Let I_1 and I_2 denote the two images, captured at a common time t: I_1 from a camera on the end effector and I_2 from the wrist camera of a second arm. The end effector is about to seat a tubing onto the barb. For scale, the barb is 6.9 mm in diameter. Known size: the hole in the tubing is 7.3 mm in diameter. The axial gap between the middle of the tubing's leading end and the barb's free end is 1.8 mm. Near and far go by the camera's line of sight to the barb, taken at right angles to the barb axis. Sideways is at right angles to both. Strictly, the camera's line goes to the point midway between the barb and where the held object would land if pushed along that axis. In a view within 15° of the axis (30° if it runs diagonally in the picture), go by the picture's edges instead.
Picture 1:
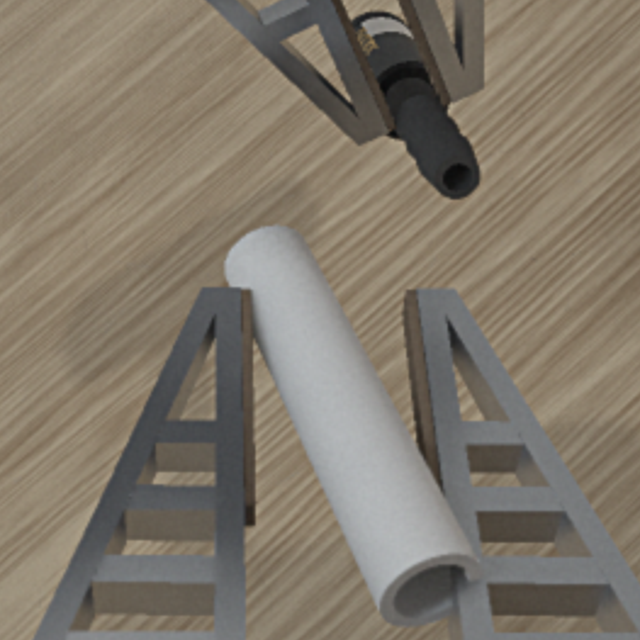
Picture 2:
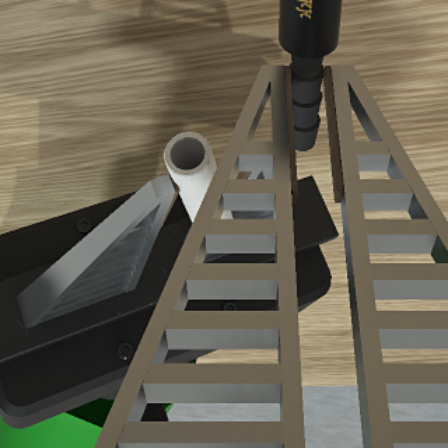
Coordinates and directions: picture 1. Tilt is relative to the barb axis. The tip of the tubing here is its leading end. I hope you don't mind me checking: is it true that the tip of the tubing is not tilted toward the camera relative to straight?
No

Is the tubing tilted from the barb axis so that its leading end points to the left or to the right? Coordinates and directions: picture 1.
left

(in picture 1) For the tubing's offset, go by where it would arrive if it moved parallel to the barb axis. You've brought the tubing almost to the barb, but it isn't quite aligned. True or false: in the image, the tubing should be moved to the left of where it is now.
False

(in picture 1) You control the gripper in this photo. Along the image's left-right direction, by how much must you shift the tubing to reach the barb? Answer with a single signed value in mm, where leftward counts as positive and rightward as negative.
-24 mm
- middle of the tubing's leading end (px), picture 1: (265, 258)
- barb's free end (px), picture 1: (457, 177)
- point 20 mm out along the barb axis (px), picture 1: (502, 248)
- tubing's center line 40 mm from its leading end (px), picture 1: (397, 523)
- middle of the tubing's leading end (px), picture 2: (187, 153)
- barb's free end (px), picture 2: (301, 141)
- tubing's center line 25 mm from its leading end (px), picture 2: (202, 193)
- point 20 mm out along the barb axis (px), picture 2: (298, 201)
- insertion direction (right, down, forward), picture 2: [-0.01, -0.76, -0.65]
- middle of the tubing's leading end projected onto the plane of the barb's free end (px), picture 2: (187, 147)
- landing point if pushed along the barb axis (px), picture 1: (264, 252)

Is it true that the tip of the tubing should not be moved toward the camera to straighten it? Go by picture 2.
Yes

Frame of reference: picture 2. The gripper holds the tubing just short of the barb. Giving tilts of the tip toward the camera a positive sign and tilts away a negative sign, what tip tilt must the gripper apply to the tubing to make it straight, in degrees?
-19°
